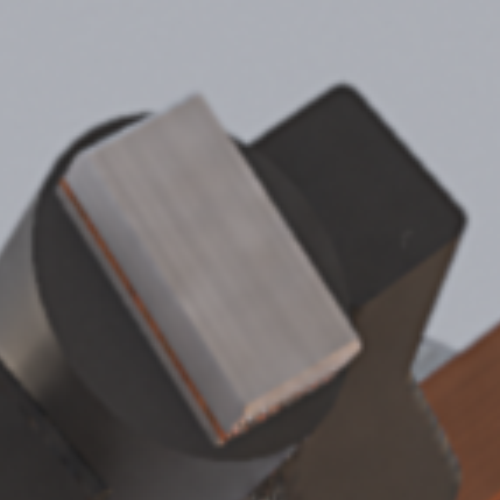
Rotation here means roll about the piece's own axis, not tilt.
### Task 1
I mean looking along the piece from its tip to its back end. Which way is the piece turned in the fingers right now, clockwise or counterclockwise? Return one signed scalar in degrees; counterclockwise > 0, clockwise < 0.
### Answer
-5

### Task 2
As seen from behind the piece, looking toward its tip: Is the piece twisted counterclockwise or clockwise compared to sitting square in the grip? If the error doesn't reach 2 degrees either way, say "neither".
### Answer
Counterclockwise
